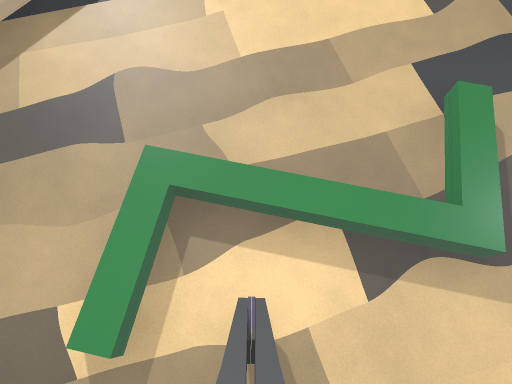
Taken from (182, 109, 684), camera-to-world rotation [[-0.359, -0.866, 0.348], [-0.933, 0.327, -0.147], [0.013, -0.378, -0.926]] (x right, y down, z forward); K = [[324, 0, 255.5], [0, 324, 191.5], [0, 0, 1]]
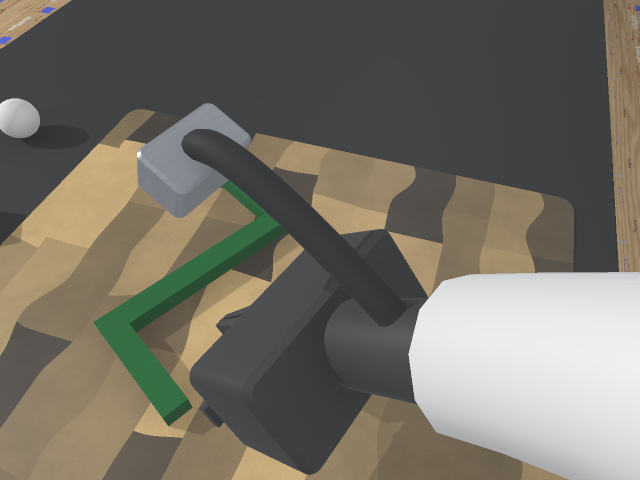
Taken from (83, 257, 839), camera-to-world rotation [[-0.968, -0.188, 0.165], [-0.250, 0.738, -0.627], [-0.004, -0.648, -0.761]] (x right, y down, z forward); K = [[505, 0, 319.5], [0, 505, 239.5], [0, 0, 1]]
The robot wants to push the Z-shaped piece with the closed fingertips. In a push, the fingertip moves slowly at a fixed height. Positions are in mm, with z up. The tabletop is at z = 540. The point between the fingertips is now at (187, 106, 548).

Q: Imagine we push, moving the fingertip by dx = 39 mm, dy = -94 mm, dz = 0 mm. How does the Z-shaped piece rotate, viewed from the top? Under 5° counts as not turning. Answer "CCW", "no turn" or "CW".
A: CCW

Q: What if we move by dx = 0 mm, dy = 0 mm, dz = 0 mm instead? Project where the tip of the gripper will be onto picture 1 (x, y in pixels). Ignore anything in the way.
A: (251, 307)
